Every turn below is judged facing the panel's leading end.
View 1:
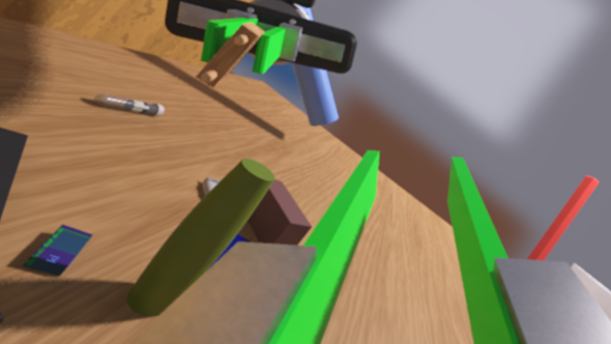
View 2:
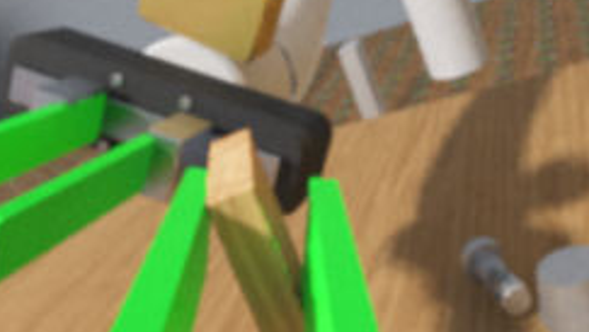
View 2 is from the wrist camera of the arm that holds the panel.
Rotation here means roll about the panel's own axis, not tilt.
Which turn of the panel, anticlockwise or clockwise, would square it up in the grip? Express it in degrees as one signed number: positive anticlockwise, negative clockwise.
26
